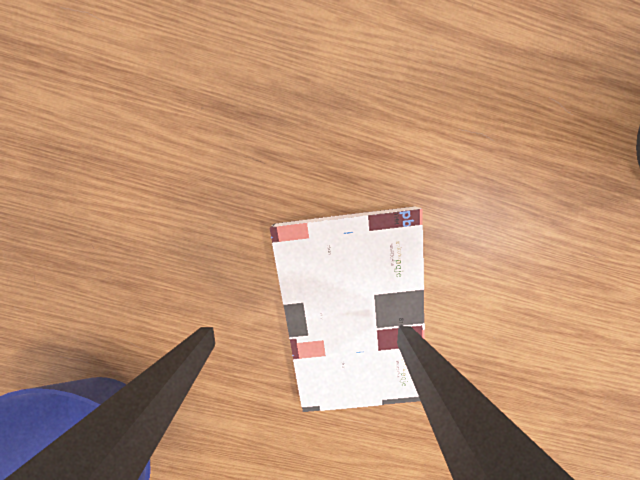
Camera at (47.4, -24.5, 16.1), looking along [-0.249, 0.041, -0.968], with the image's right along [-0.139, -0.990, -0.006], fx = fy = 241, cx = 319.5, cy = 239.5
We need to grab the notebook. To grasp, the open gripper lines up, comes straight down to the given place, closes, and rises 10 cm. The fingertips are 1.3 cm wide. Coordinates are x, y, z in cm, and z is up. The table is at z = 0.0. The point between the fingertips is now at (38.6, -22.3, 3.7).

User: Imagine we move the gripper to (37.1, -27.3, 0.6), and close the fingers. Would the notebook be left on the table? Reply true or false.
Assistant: true

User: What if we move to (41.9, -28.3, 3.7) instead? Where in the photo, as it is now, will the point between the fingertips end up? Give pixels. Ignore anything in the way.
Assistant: (404, 271)

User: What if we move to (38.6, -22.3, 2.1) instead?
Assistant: (307, 319)

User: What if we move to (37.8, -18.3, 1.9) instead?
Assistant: (250, 334)
